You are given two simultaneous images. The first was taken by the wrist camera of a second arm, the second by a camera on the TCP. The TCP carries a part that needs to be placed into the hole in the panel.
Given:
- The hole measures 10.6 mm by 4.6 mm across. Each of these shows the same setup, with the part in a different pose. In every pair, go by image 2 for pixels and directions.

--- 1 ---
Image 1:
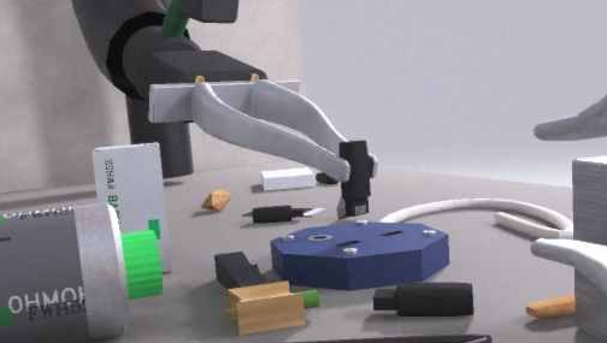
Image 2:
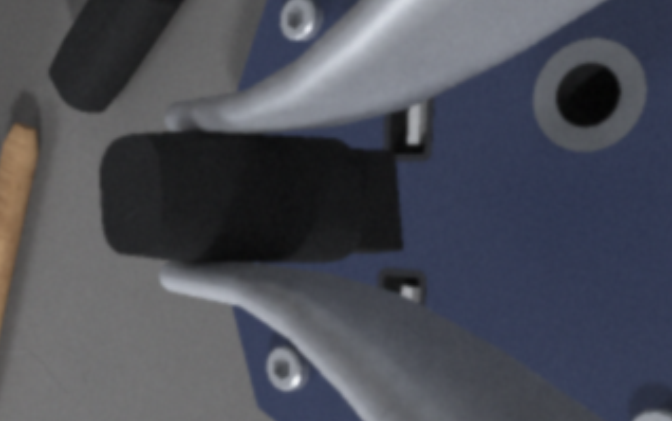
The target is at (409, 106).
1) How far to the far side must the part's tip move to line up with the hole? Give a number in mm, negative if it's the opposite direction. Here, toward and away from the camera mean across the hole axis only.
6.8
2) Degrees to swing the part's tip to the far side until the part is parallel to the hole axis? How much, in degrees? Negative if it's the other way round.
0
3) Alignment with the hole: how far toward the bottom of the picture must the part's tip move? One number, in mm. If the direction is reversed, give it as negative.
-10.3
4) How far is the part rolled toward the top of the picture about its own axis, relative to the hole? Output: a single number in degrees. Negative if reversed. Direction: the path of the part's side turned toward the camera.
8
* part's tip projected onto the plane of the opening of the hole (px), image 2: (456, 205)

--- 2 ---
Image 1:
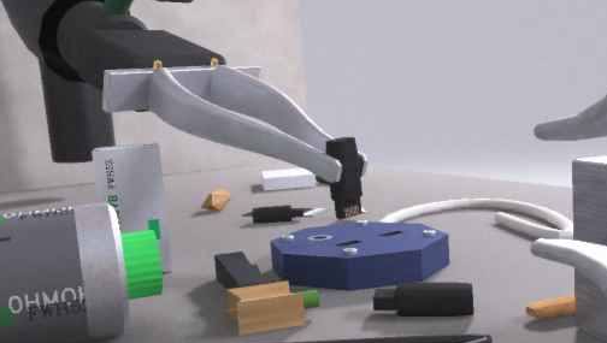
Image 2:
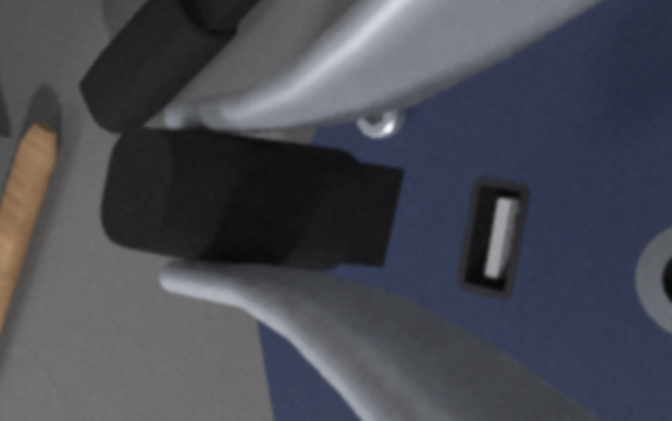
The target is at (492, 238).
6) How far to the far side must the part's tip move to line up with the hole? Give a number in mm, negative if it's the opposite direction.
-3.4
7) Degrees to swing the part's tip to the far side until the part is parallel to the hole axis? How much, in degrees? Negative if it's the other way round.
0
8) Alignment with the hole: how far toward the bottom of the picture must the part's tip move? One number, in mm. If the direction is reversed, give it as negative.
2.5
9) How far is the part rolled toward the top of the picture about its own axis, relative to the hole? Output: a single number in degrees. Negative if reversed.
0
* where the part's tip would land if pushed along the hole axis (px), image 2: (461, 214)
